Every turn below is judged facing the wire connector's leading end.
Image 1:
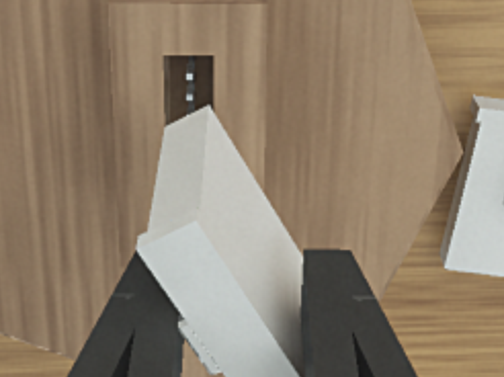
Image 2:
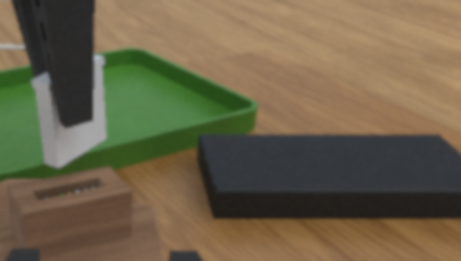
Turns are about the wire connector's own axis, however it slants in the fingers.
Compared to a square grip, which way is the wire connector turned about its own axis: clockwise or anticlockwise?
clockwise
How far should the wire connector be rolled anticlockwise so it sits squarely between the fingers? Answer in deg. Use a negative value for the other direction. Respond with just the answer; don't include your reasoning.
29
